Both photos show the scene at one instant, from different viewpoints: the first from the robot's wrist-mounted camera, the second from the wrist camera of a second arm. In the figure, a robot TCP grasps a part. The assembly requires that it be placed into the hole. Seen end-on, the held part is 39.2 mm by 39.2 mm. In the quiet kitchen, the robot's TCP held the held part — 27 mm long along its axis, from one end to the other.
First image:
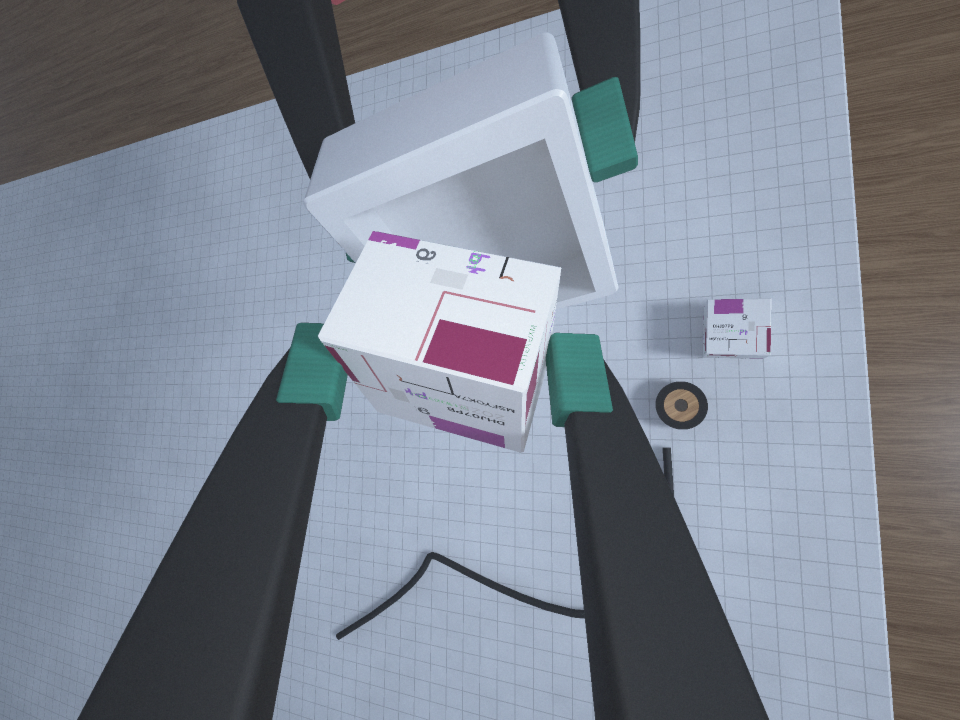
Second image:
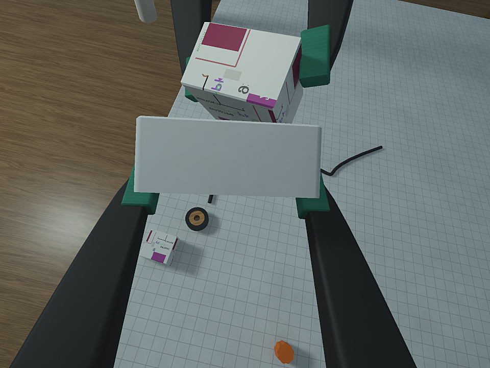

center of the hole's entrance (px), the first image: (480, 259)
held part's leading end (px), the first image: (472, 301)
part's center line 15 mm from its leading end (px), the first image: (452, 356)
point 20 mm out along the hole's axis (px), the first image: (481, 324)
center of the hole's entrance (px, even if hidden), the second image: (230, 138)
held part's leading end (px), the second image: (238, 116)
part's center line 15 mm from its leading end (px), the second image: (251, 85)
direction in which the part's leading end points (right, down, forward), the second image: [-0.36, 0.93, -0.02]
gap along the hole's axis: 10.4 mm
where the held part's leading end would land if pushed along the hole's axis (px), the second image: (237, 140)
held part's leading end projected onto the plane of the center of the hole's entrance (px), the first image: (472, 269)
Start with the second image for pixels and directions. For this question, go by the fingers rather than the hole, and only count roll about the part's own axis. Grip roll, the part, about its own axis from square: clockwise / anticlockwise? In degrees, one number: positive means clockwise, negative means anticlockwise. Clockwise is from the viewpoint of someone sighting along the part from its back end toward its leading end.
-9
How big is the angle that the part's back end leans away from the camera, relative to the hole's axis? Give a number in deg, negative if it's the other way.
1
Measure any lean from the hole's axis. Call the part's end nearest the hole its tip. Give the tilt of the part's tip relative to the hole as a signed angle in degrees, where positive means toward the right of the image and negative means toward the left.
-19°
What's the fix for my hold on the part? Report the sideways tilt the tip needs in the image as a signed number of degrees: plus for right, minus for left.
19°
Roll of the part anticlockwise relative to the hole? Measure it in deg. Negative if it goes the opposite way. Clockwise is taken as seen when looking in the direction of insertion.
-20
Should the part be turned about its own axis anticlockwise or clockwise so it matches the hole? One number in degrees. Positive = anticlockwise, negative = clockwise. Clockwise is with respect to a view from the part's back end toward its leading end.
20
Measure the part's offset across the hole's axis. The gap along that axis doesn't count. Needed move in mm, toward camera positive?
2.6 mm
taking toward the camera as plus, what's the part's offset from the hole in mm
-2.6 mm
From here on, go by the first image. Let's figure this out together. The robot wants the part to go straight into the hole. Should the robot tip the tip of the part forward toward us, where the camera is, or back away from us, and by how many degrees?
Back away from us, 8 degrees.
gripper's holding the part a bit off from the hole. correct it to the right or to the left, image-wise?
to the right
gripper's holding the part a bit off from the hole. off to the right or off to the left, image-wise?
to the left
